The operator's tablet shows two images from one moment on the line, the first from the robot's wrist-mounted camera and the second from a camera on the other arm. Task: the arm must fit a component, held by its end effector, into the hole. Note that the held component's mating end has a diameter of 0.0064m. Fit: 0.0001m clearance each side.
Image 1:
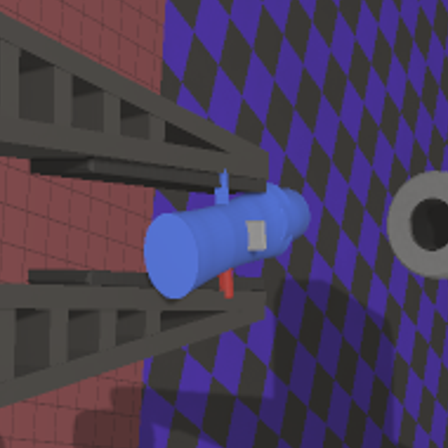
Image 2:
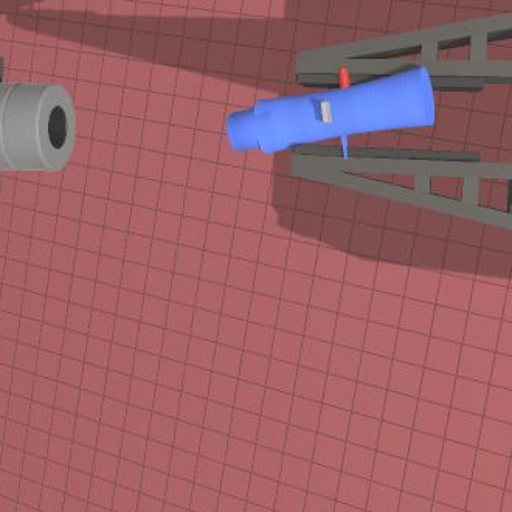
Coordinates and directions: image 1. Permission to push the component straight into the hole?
No. Swing the component's back end 9.3° toward the top of the picture and 11.6° away from the viewer, pivoting on its tip. Move the component 5 mm toward the viewer. Then slide it straight in.
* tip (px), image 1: [285, 214]
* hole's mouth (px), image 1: [432, 224]
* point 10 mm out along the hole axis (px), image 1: [397, 221]
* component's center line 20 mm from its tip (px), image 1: [218, 238]
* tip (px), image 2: [235, 132]
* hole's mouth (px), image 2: [57, 127]
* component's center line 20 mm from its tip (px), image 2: [351, 110]
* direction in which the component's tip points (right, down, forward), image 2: [-0.86, 0.13, 0.49]
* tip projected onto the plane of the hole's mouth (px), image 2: [70, 129]
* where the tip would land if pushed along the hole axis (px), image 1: [400, 224]
